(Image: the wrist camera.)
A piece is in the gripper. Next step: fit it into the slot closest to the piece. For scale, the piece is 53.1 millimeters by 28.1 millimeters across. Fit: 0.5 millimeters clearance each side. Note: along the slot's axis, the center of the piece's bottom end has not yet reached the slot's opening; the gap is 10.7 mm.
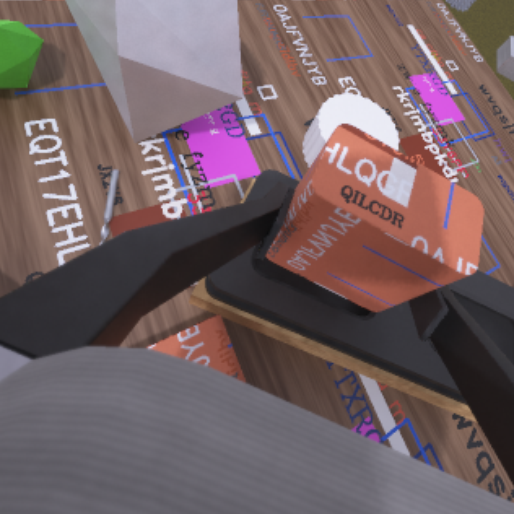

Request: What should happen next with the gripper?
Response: Twist the piece 2.5 degrees counterclockwise, as seen from its tail end. Then guide it straight in.
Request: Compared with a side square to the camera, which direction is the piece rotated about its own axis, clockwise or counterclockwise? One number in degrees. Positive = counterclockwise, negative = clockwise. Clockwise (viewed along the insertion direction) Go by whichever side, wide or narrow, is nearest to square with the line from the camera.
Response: 27.4
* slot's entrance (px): [324, 261]
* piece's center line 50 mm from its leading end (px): [396, 202]
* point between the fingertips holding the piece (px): [351, 237]
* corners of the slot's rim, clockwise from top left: [279, 205], [386, 256], [371, 320], [251, 266]
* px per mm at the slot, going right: 2.2
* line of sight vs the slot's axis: 26.0 degrees
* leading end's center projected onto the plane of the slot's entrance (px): [324, 261]
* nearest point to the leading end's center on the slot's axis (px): [333, 253]
